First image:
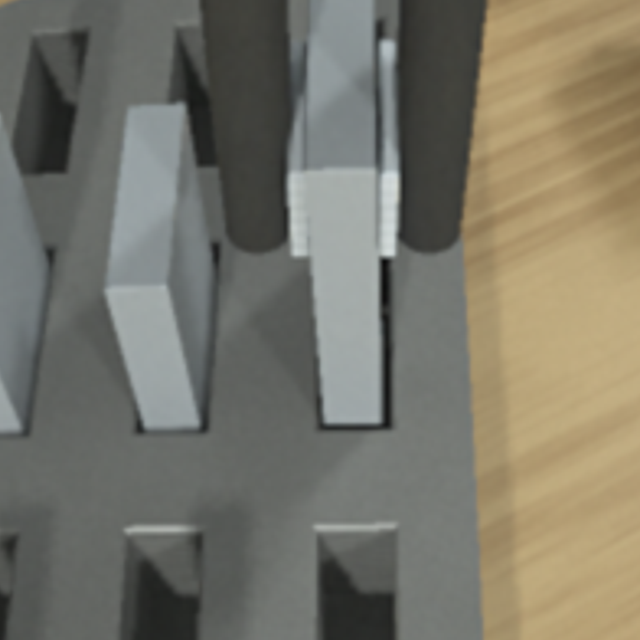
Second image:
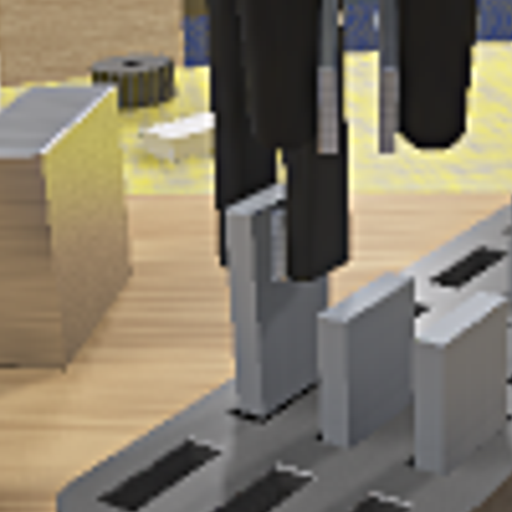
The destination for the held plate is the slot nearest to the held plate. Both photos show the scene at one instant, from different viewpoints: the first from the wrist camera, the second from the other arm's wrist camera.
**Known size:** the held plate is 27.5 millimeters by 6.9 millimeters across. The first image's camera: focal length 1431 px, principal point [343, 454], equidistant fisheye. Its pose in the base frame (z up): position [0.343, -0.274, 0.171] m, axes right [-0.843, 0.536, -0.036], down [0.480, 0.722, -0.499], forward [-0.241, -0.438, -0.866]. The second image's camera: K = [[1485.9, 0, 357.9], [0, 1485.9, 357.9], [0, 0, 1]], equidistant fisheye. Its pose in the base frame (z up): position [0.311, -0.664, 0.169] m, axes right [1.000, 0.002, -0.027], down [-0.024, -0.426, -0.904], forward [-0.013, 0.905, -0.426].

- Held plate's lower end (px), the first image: [352, 331]
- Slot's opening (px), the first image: [354, 328]
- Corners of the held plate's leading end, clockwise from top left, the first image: [326, 247], [378, 246], [381, 423], [324, 424]
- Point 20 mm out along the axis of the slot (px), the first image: [349, 230]
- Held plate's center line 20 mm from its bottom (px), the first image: [348, 233]
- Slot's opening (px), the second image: [284, 391]
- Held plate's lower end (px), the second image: [286, 390]
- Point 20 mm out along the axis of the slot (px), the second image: [279, 310]
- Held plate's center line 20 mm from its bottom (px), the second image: [282, 308]
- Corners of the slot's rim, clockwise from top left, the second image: [228, 413], [304, 362], [337, 371], [262, 422]
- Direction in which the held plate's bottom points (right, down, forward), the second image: [0.03, 0.91, 0.42]
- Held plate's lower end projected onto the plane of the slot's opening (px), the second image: [286, 390]
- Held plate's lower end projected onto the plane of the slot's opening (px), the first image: [352, 332]
